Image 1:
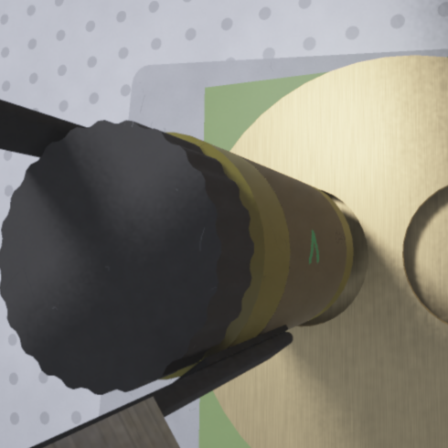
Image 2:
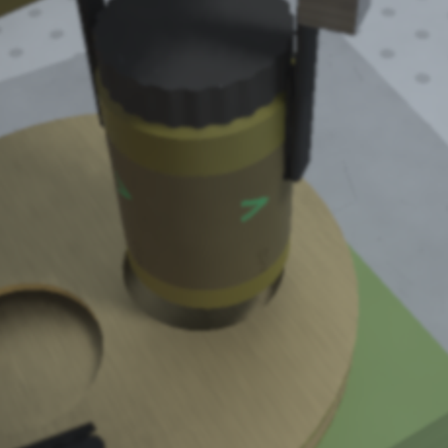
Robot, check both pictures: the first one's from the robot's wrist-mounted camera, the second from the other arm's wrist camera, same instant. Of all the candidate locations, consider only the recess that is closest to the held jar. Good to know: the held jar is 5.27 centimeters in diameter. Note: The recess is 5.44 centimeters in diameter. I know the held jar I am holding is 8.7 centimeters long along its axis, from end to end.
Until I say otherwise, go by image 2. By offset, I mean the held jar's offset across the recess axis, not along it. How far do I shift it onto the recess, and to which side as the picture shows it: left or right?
2.4 mm to the left

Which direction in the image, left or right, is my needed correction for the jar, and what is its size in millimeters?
Left, 2.4 mm

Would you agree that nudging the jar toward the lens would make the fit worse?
Yes
